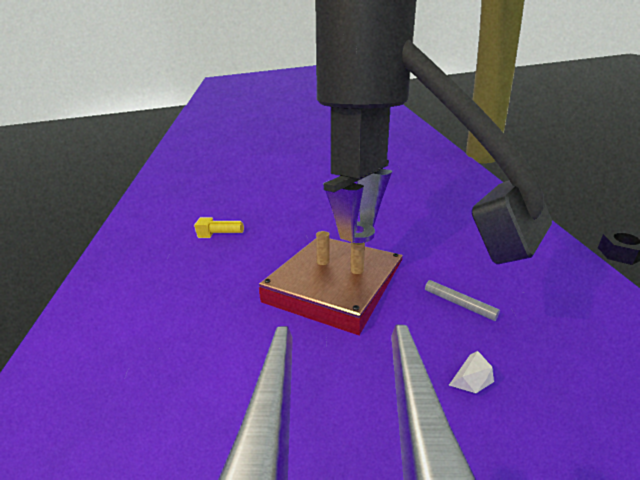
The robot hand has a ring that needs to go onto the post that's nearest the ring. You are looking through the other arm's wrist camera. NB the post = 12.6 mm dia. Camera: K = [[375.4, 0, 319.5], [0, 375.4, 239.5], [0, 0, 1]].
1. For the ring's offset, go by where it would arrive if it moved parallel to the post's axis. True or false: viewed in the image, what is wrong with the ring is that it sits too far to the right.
False
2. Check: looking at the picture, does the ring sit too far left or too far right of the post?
Too far left
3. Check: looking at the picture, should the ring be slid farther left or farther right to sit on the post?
Farther right
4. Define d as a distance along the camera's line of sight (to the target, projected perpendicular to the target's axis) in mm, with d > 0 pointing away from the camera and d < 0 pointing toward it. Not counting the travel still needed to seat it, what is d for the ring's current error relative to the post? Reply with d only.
-4.0
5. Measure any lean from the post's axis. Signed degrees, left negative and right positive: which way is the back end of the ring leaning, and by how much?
+3°
